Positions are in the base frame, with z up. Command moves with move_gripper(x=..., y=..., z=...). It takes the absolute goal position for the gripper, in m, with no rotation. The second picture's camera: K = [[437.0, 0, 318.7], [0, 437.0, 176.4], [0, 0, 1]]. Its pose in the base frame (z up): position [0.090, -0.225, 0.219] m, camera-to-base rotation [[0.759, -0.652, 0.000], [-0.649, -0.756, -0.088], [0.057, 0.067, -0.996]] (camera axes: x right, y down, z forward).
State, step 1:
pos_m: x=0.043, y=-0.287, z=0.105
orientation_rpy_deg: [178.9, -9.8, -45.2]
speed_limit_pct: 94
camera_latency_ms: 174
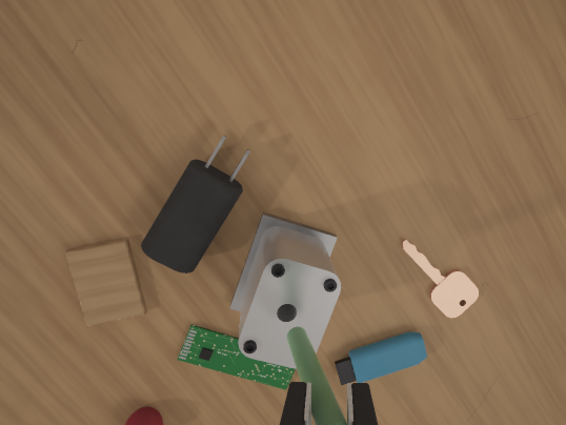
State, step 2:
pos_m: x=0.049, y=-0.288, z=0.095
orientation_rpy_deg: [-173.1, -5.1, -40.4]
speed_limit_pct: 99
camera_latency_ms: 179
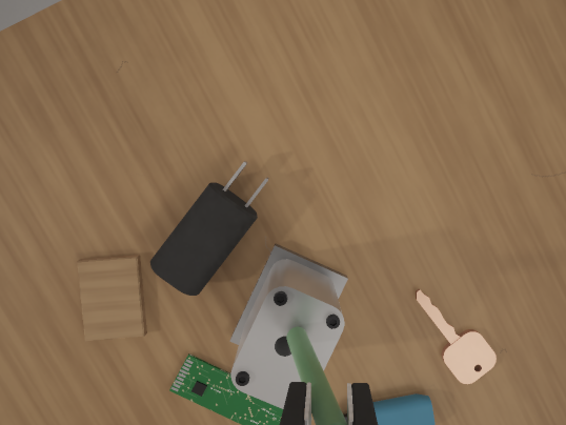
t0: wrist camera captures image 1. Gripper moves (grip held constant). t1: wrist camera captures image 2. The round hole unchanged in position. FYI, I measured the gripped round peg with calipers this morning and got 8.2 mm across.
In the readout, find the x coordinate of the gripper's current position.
0.049
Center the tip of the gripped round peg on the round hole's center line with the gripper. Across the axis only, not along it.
move_gripper(x=0.043, y=-0.288, z=0.095)
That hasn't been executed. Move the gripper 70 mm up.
move_gripper(x=0.049, y=-0.288, z=0.165)
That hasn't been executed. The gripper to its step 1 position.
move_gripper(x=0.043, y=-0.287, z=0.105)
